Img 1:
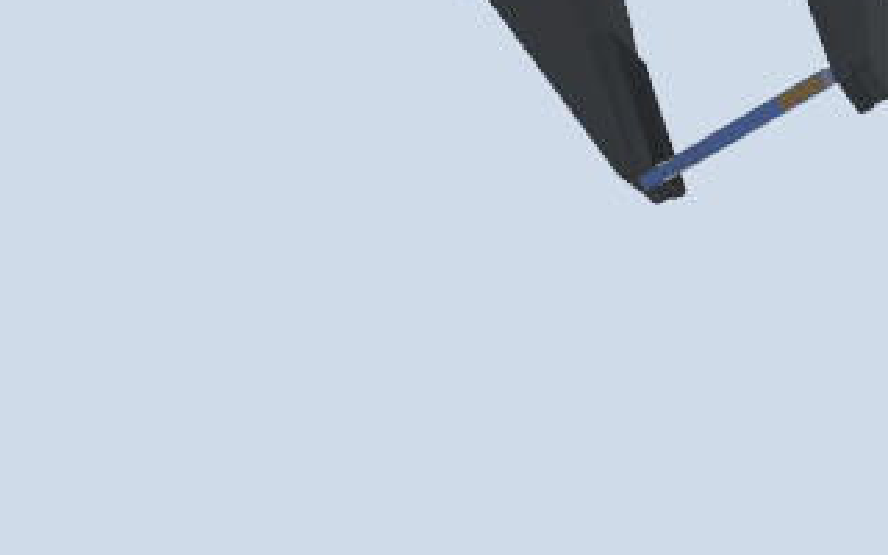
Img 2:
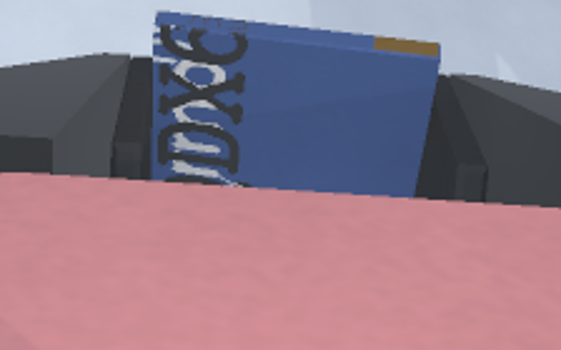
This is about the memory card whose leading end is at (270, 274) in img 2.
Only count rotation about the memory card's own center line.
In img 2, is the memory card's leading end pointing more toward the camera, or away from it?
Away
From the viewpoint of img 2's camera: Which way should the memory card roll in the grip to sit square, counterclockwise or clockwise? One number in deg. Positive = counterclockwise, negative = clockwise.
5
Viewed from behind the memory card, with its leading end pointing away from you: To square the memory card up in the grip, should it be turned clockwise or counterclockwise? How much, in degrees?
Counterclockwise, 5 deg
